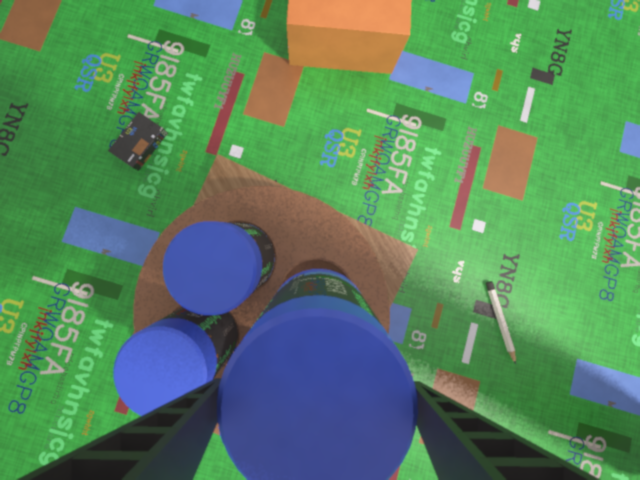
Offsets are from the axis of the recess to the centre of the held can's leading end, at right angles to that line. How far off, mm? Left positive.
-2.2 mm

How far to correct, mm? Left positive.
2.2 mm

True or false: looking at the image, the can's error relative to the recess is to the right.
True

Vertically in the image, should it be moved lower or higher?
Lower

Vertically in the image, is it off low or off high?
High

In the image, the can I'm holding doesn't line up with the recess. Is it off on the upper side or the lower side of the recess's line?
upper
